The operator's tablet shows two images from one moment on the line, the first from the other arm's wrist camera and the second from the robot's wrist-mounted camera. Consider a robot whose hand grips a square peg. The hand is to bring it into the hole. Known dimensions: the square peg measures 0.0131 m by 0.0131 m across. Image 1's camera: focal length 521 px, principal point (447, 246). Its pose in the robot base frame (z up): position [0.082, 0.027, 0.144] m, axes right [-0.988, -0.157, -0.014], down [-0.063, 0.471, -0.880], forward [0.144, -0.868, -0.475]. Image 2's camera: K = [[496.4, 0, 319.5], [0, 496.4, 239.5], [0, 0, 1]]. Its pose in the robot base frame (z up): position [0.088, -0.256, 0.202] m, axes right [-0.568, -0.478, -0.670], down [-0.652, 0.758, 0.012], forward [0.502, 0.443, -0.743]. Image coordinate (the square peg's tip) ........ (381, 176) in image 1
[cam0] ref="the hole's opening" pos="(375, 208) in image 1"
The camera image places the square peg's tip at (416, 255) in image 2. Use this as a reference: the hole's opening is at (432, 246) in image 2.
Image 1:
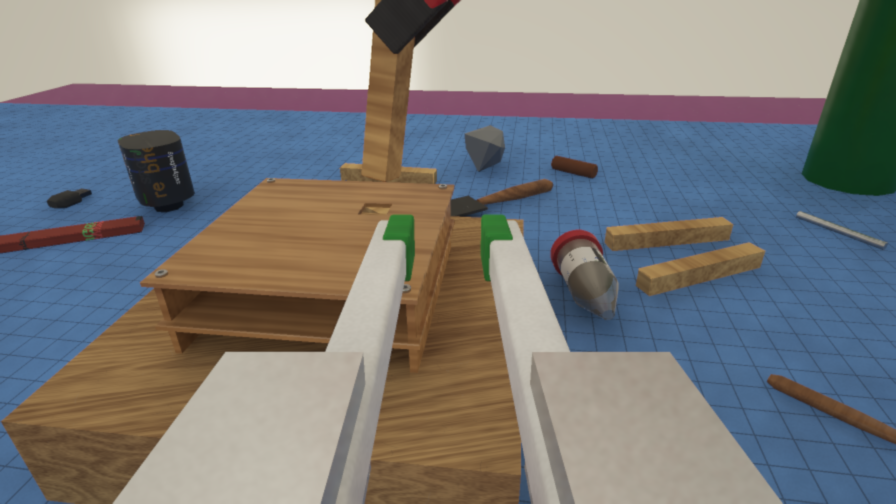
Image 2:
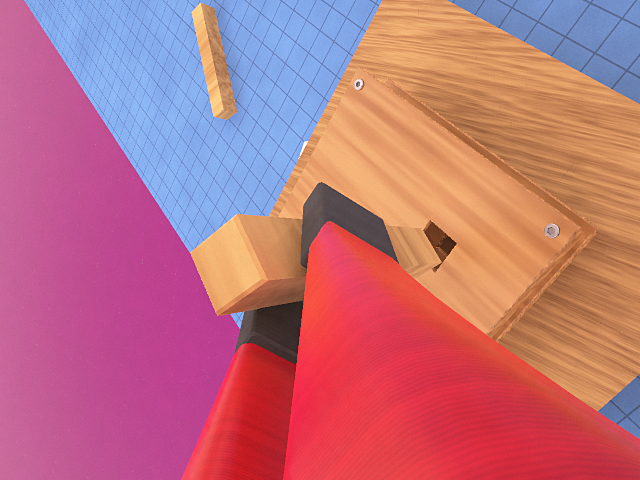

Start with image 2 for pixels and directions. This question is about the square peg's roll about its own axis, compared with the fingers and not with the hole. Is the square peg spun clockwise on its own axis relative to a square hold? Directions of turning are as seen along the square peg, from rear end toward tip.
yes
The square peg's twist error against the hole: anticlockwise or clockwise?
The twist error is clockwise.
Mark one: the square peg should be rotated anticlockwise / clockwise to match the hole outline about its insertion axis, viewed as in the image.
anticlockwise
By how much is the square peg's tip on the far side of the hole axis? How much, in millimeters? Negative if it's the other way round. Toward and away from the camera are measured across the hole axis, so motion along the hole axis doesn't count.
-3
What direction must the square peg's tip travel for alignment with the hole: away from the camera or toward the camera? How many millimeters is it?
away, 3 mm
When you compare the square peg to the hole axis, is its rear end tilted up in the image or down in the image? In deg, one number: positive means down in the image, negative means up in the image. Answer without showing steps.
0
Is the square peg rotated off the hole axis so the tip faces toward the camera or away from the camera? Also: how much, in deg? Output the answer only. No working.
away, 11 degrees
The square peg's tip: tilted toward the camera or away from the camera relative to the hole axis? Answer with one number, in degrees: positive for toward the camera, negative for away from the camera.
-11
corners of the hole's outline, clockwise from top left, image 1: (365, 202), (392, 203), (385, 215), (357, 214)
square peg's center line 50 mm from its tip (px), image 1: (391, 64)
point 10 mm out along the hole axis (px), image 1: (373, 189)
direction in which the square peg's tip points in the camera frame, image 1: [-0.13, 0.92, 0.37]
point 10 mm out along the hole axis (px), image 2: (418, 246)
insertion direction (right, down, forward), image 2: [0.67, -0.01, 0.74]
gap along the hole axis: 17 mm
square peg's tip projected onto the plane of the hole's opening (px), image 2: (440, 253)
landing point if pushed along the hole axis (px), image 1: (383, 209)
